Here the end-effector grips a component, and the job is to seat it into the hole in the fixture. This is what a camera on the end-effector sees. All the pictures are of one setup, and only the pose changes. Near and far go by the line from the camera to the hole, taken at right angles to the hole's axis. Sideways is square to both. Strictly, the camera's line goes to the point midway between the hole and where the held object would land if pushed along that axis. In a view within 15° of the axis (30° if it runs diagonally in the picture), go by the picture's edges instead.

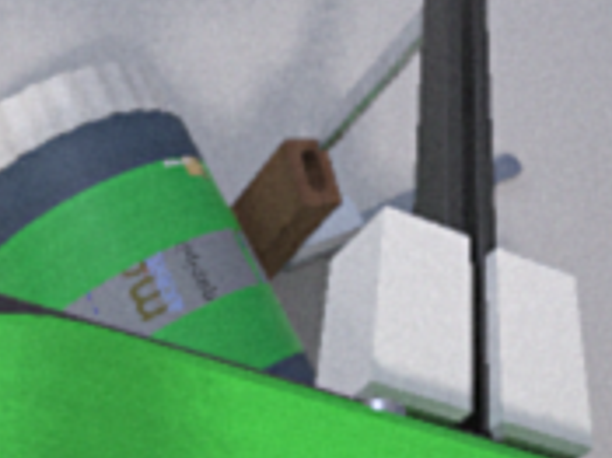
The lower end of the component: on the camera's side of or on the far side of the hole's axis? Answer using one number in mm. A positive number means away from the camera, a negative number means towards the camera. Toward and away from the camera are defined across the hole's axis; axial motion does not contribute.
2.2
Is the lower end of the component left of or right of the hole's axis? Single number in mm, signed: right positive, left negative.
-2.6
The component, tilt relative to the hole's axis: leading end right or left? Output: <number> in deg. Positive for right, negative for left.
-1
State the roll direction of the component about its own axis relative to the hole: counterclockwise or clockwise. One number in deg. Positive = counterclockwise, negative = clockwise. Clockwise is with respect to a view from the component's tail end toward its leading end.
-24
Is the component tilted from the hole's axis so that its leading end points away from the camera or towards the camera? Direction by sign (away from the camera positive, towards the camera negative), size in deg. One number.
0

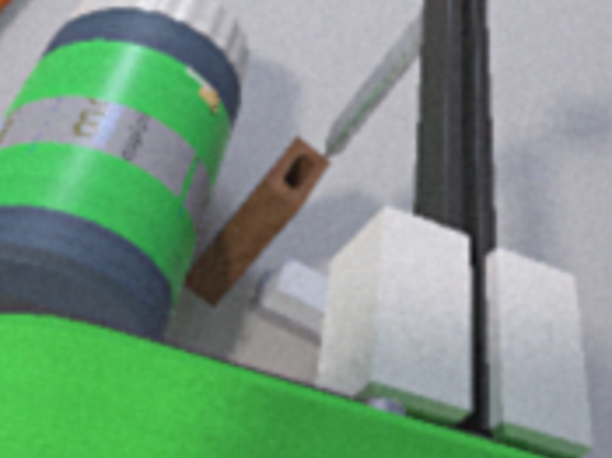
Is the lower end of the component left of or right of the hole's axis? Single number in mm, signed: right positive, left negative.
1.8
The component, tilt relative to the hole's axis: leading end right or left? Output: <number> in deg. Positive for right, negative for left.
2
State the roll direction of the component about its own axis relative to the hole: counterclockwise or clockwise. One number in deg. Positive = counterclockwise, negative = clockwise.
22

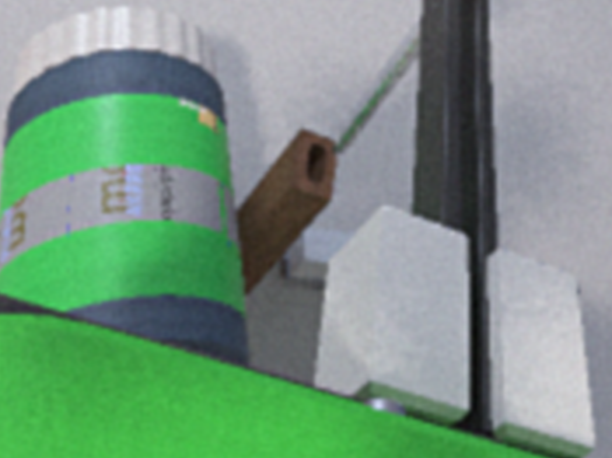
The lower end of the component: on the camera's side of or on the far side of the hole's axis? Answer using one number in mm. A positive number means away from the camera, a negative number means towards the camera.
-2.4
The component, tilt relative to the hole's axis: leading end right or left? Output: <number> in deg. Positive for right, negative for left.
2
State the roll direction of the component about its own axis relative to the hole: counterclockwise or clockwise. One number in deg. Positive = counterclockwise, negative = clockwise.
-9
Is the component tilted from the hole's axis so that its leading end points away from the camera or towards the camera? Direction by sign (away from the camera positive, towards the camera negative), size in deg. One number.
1
